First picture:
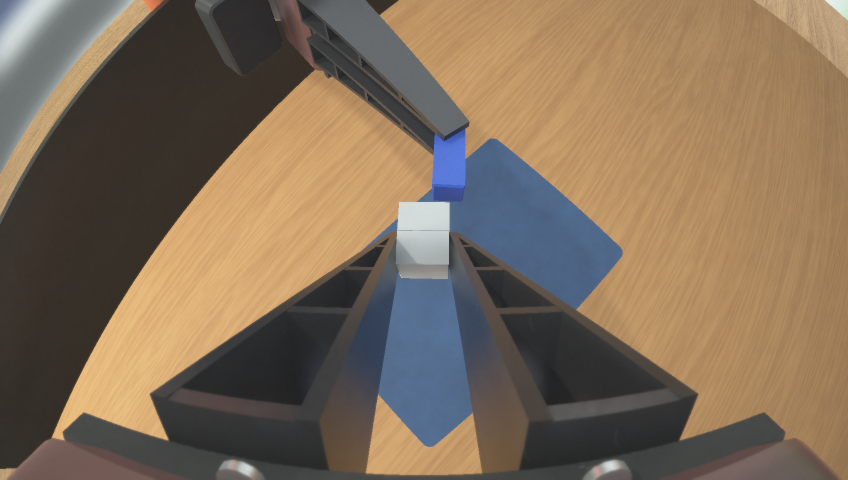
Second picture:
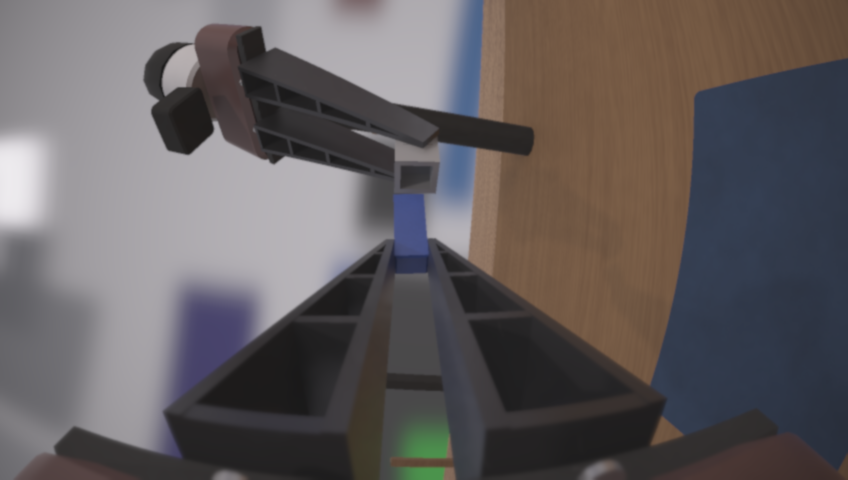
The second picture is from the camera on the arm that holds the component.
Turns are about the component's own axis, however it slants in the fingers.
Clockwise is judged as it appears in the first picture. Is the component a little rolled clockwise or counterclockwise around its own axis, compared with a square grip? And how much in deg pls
1.1° counterclockwise
